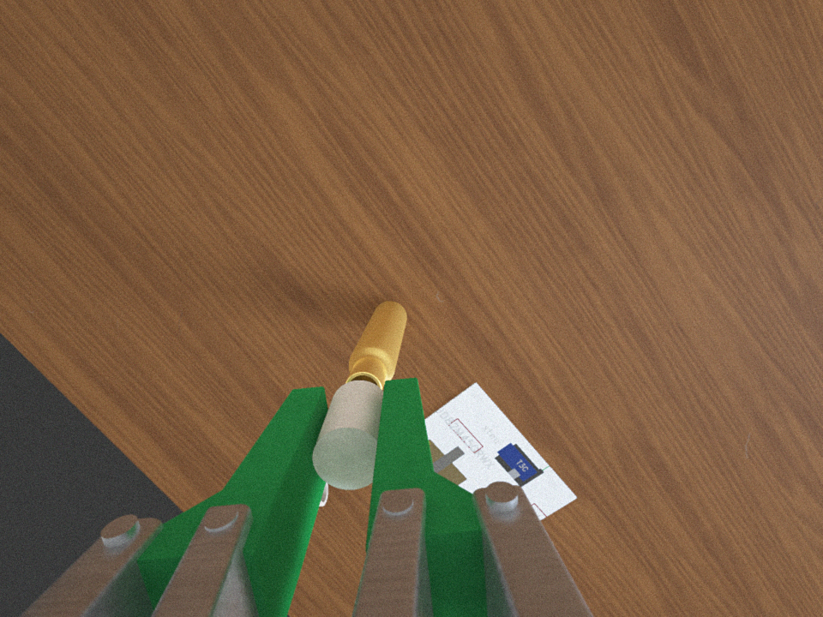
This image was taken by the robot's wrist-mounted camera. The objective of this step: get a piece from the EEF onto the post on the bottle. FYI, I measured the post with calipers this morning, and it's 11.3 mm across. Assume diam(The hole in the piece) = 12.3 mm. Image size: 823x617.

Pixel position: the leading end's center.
[360, 406]
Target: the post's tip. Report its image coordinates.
[363, 389]
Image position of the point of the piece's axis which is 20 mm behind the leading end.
[350, 448]
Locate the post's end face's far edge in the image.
[357, 404]
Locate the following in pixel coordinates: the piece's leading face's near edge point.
[369, 381]
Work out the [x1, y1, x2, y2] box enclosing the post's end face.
[344, 372, 381, 405]
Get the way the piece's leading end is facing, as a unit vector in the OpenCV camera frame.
[-0.01, -0.26, 0.97]
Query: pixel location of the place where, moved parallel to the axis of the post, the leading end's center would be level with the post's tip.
[367, 387]
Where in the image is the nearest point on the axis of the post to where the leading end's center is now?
[356, 407]
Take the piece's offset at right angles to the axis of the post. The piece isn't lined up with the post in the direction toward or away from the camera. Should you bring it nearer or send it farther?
Farther
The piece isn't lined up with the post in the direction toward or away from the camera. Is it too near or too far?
Too near
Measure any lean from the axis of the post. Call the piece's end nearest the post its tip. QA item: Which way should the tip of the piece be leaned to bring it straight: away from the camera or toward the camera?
The tip should be leaned 1.7° toward the camera.
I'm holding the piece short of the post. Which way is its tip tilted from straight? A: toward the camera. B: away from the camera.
B
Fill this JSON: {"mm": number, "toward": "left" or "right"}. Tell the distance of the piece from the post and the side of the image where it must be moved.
{"mm": 0.9, "toward": "left"}
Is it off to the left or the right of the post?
right
